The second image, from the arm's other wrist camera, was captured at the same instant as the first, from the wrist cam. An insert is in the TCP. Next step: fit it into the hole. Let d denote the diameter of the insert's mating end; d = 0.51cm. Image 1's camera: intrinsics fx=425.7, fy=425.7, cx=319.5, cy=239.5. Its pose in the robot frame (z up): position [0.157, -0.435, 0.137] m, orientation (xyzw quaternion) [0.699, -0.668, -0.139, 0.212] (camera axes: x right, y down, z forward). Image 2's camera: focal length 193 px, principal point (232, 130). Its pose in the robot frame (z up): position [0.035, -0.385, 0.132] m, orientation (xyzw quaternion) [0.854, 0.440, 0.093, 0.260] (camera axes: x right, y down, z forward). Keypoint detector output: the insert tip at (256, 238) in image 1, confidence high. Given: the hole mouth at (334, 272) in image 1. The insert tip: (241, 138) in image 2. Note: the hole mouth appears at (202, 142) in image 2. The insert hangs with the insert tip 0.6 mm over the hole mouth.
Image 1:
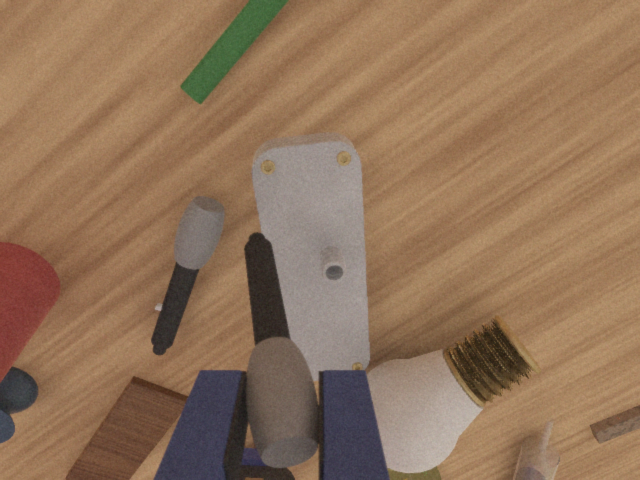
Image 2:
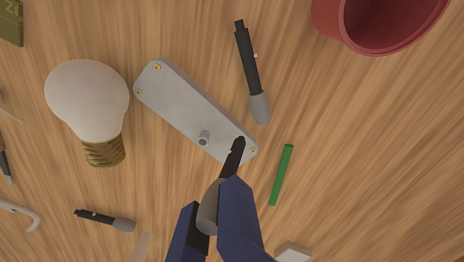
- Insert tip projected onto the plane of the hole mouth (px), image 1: (256, 237)
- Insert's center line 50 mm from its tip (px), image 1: (277, 374)
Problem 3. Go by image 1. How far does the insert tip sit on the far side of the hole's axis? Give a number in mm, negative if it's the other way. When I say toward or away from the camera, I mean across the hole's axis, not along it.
-15.2
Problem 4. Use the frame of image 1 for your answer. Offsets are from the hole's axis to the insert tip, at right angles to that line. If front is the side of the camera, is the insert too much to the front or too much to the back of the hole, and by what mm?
Too much to the front, 15.2 mm.
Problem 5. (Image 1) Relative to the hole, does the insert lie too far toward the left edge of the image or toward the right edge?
It lies too far toward the left edge.
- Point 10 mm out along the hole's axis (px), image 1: (338, 290)
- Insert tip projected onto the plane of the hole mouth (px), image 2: (241, 138)
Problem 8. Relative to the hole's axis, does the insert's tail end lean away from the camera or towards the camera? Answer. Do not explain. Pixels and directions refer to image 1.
Away
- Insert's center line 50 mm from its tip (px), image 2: (220, 194)
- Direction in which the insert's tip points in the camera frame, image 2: [0.24, -0.50, 0.83]
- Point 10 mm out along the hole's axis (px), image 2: (199, 150)
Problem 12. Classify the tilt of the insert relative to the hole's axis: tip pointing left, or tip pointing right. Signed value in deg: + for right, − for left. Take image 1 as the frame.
-7
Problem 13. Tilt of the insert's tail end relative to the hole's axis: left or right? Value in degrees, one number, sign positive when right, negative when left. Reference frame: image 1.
7
